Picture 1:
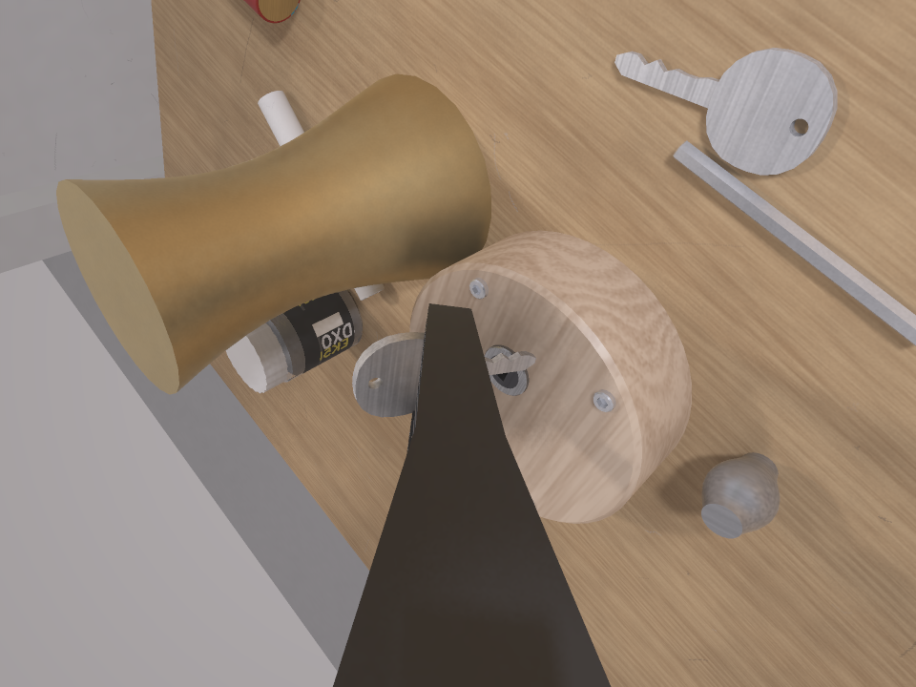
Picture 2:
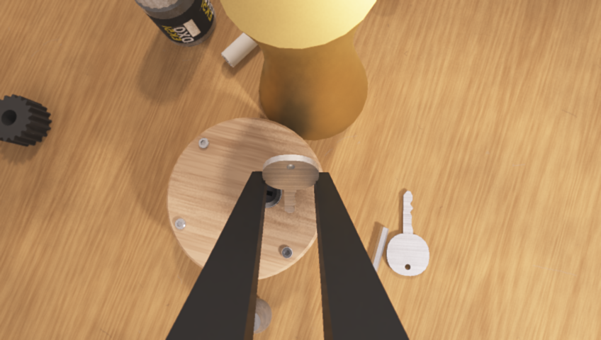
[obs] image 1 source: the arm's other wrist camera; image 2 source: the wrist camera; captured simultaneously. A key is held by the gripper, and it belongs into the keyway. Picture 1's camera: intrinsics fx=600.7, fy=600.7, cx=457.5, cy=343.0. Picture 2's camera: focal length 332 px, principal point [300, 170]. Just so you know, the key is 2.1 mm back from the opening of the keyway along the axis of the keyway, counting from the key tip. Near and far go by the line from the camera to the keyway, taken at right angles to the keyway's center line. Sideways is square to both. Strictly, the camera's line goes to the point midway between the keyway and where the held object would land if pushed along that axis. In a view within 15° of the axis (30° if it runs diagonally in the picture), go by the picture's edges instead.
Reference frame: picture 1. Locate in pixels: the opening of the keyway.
[503, 371]
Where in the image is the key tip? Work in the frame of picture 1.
[533, 358]
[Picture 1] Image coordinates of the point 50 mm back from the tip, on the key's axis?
[376, 379]
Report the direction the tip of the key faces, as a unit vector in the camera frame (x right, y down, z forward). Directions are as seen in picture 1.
[0.91, -0.10, 0.40]
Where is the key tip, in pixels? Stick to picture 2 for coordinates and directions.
[290, 211]
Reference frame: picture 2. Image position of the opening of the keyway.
[266, 192]
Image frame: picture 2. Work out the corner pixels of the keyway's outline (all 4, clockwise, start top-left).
[261, 188], [273, 191], [271, 196], [260, 193]
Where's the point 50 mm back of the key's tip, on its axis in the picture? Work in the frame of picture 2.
[290, 165]
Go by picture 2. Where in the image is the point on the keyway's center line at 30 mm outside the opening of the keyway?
[256, 188]
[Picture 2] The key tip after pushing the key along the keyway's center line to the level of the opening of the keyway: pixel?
[290, 211]
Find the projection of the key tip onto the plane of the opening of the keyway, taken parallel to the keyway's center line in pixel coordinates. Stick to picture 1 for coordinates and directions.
[537, 355]
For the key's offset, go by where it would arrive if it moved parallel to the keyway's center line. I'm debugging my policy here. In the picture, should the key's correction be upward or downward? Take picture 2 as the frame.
Upward
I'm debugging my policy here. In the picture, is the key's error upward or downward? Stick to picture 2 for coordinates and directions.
Downward
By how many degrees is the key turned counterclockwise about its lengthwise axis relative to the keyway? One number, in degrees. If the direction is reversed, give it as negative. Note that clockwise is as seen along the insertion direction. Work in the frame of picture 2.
15
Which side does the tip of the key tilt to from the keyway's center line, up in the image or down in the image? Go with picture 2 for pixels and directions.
down
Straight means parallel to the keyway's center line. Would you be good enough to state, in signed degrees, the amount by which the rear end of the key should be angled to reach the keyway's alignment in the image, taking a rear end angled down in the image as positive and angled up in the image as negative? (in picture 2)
+25°
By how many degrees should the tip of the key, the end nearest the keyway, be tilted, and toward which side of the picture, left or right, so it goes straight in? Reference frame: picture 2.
6° to the right
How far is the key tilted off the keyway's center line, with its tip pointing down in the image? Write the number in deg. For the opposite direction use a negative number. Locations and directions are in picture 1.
24
